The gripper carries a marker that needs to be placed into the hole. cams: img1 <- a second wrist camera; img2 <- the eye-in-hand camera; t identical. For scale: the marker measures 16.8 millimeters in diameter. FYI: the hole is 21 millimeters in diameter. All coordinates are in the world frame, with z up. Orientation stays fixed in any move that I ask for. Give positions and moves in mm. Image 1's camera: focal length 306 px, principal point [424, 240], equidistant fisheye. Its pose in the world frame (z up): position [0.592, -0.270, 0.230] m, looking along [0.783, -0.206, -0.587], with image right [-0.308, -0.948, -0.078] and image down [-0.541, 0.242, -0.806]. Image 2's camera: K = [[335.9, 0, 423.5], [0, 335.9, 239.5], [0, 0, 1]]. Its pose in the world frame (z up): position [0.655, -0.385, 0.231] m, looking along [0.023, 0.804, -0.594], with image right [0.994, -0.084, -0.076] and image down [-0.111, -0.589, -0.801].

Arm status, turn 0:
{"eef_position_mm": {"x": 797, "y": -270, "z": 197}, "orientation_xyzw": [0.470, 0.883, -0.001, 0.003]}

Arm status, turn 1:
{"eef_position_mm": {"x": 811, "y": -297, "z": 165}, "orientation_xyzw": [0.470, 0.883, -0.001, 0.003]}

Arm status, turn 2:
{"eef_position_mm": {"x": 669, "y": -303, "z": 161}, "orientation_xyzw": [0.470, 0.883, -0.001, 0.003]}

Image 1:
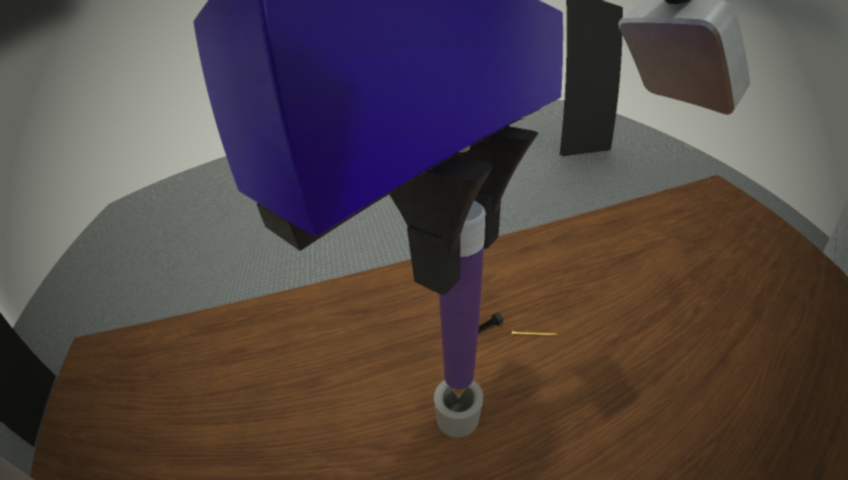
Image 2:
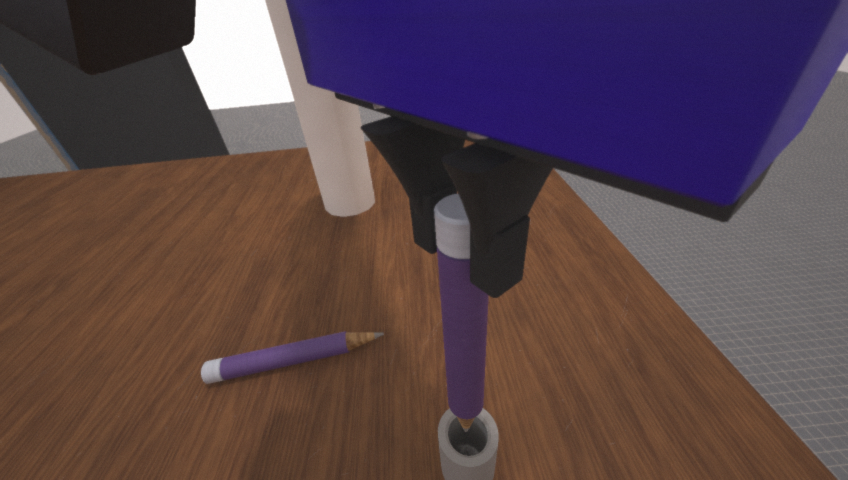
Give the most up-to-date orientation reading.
[0.470, 0.883, -0.001, 0.003]
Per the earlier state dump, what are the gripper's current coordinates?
{"x": 669, "y": -303, "z": 161}
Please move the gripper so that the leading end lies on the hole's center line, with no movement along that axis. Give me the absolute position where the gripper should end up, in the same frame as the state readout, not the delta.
{"x": 670, "y": -303, "z": 161}
